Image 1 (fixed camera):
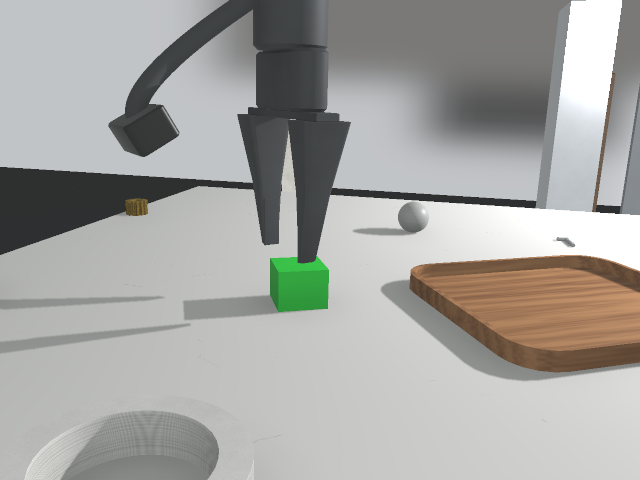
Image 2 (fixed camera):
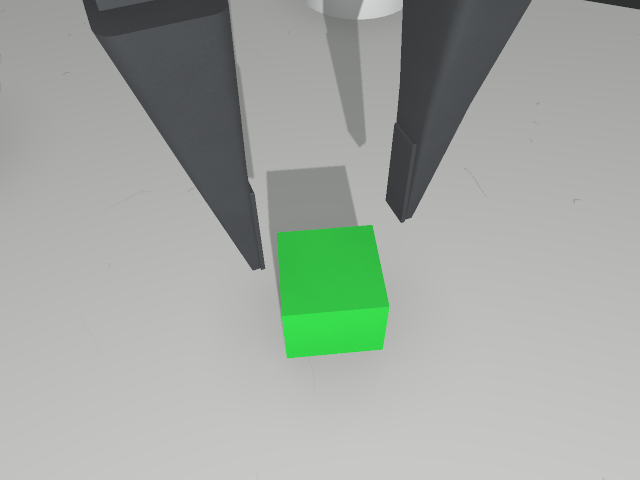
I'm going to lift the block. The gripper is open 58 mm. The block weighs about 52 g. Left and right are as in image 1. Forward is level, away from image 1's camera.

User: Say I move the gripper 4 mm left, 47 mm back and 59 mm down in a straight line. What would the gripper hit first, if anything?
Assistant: The block
